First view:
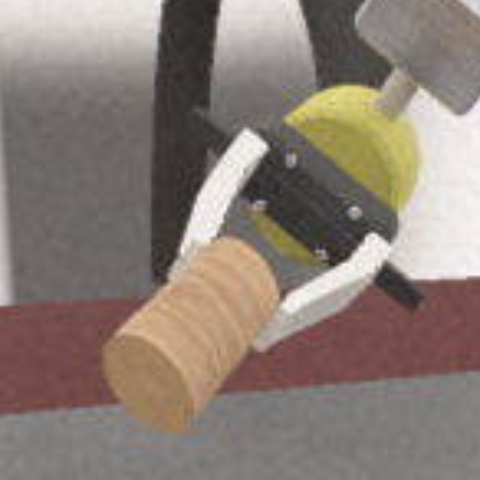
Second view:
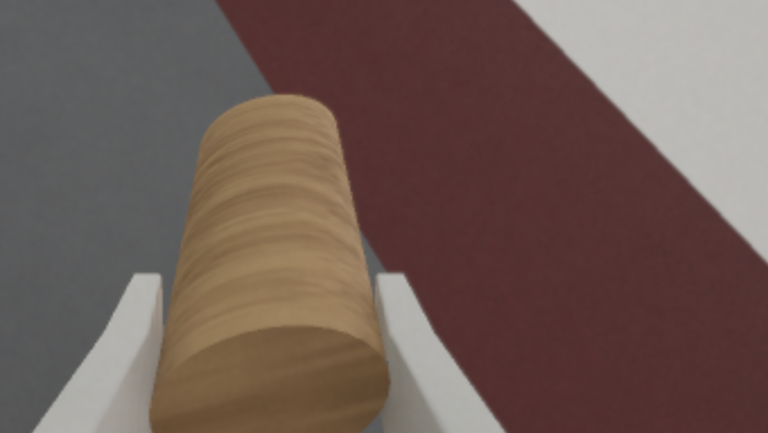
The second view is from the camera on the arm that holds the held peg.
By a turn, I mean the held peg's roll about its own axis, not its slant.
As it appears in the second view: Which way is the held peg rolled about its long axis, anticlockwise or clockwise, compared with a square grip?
Anticlockwise
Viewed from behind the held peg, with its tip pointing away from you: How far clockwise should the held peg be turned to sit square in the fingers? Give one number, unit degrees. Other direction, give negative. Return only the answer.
16.3
